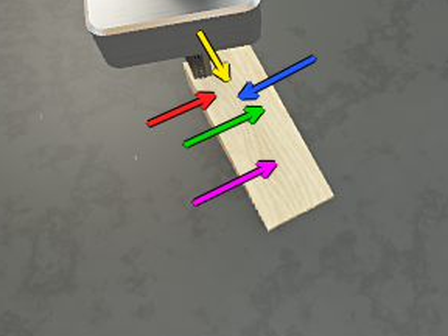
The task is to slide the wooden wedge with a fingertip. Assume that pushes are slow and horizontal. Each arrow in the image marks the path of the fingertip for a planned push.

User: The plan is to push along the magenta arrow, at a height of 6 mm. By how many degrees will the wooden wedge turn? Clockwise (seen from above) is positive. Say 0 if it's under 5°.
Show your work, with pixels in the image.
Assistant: The push goes from (194, 202) to (273, 164).
In the image, it goes mostly right.
The center of mass is at (245, 113).
The push's line passes below the center of mass.
Pushing right, below the center of mass, turns it counterclockwise.
Answer: -25
